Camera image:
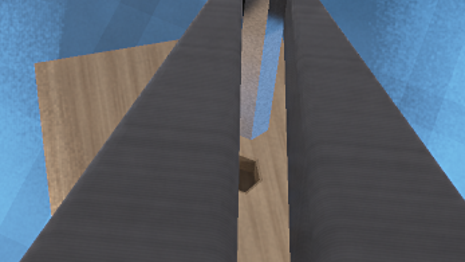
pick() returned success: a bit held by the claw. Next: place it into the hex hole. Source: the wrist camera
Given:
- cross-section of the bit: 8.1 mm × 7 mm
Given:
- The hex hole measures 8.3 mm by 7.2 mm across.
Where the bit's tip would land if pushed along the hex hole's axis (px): (242, 166)
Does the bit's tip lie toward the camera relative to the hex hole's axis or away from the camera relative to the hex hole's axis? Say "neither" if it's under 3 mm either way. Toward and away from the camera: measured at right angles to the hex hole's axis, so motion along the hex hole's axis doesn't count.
neither
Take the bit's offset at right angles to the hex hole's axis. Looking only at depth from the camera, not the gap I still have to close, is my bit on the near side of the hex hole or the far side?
It's on the far side.
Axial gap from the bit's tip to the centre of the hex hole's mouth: 27 mm
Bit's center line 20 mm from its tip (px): (256, 58)
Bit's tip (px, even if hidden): (247, 123)
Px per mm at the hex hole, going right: 4.7
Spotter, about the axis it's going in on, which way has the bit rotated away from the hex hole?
Clockwise
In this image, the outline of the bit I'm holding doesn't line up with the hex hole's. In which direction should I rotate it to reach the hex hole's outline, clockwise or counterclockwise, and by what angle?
Counterclockwise, 5°.
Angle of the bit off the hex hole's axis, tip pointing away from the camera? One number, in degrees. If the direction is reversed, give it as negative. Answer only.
-15
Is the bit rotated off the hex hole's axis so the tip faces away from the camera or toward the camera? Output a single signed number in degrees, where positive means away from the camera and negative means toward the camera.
-15
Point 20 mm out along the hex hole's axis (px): (245, 141)
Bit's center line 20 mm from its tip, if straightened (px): (252, 84)
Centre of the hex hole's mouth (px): (241, 172)
